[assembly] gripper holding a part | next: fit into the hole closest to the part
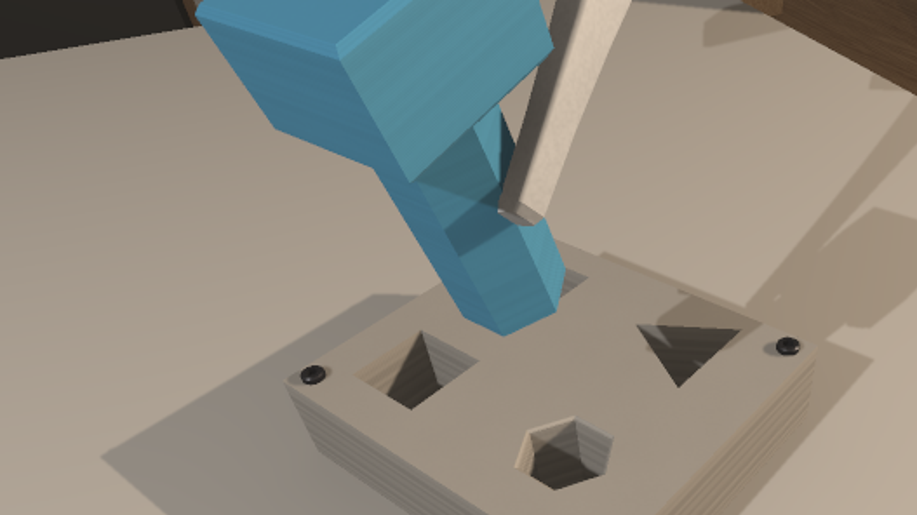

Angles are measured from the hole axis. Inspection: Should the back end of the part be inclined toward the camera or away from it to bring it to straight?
The back end should be inclined 10° away from the camera.

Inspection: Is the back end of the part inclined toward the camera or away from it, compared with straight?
The back end is inclined 10° toward the camera.

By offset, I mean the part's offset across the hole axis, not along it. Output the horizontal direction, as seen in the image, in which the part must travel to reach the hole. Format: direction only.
right

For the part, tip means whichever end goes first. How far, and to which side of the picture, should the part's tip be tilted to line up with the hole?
12° to the left

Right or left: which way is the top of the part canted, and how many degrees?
Left, 12 degrees

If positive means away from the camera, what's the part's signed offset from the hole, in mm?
+4 mm
